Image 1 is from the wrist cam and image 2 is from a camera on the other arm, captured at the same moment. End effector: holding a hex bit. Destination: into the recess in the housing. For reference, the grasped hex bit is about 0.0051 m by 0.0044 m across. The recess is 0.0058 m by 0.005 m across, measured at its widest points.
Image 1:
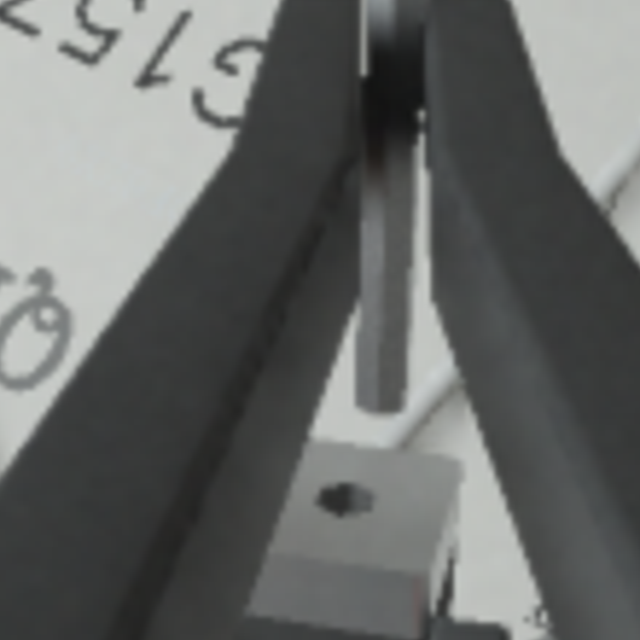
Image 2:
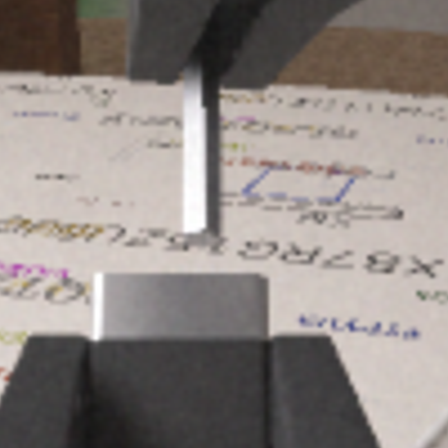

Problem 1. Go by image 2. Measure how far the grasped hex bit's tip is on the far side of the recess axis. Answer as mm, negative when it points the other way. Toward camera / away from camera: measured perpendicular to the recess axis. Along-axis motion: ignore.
2
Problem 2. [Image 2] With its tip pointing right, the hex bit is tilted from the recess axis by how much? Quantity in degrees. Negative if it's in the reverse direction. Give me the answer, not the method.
0.0
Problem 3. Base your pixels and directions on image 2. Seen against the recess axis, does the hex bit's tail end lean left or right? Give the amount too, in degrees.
0.0 deg
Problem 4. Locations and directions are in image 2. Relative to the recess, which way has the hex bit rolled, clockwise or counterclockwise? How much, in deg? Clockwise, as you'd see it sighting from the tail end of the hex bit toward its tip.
Can't tell exactly from this view: probably between 27.0 deg clockwise and 15.0 deg counterclockwise. I'd look again from closer, or from another side.
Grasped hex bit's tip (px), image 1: [381, 405]
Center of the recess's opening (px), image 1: [346, 499]
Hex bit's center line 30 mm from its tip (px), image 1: [395, 71]
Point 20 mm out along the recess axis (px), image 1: [352, 296]
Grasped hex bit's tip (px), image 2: [202, 240]
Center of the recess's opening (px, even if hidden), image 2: [179, 309]
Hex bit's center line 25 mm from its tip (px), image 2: [201, 59]
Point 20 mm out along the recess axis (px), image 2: [180, 150]
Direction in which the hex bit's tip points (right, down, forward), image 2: [0.00, 0.94, -0.34]
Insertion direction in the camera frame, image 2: [0.00, 0.94, -0.34]
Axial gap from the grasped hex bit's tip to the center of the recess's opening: 9 mm
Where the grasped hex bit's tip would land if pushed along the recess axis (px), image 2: [202, 314]
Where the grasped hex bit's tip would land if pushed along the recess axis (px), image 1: [377, 493]
